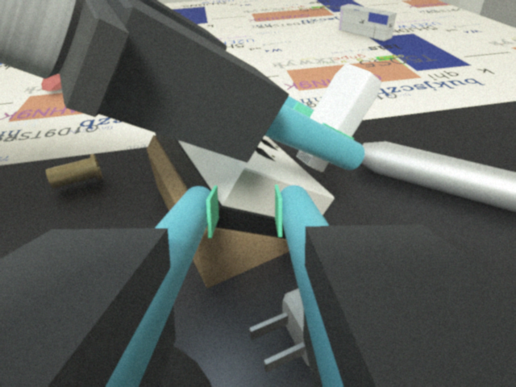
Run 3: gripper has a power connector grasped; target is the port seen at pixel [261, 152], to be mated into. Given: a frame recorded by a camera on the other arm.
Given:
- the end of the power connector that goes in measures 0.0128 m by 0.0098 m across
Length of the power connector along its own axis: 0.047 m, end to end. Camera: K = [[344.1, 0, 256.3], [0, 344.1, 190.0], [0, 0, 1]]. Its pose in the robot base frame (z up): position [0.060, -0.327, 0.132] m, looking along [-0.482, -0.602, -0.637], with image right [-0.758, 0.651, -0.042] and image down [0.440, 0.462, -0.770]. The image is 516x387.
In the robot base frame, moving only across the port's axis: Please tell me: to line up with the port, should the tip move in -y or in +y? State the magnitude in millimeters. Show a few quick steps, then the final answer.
Move right ≈ -21.6 mm, along [-0.40, 0.81, -0.43]
Move away from the camera ≈ -2.1 mm, along [-0.70, -0.57, -0.42]
y: -21.6 × 0.81 + -2.1 × -0.57 = -16.3 mm
Final answer: -y, 16.3 mm
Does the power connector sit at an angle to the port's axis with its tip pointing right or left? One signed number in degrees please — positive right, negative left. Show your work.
Tip at (308, 163)
30 mm back along its center line: (342, 106)
If it were straight, that would be at (344, 107)
The difference has a component of 1.6 px left
At about 2.23 px/mm, that's 1.6 / 2.23 = 0.7 mm
Its back end leans asin(0.7 / 30) = 1° that way, so its tip points right
Final answer: +1
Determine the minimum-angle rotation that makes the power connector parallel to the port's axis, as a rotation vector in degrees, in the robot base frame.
[-2, 1, -2]
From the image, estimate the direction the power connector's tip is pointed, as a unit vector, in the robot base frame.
[0.60, -0.09, -0.79]
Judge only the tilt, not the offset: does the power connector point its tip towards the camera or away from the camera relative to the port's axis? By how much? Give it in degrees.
Towards, 2°
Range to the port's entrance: 16.5 cm
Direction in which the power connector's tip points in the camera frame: [-0.48, 0.83, 0.27]
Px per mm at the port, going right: 2.1
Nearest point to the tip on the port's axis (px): (268, 139)
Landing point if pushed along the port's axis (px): (300, 175)
